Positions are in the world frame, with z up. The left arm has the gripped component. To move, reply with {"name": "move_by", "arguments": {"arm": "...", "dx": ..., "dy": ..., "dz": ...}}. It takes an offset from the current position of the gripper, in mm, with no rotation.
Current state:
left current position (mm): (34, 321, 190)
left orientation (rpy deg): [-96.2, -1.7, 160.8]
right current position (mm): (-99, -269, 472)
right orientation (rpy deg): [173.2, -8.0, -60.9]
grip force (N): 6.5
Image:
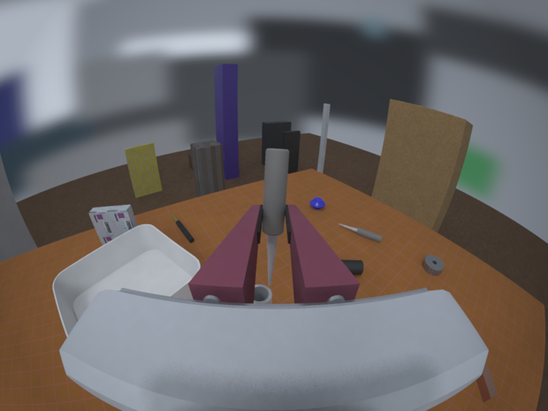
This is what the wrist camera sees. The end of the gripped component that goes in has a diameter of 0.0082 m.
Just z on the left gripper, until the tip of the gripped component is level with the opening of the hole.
{"name": "move_by", "arguments": {"arm": "left", "dx": 0, "dy": 0, "dz": -4}}
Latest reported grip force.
6.5 N
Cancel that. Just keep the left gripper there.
{"name": "move_by", "arguments": {"arm": "left", "dx": 0, "dy": 0, "dz": 0}}
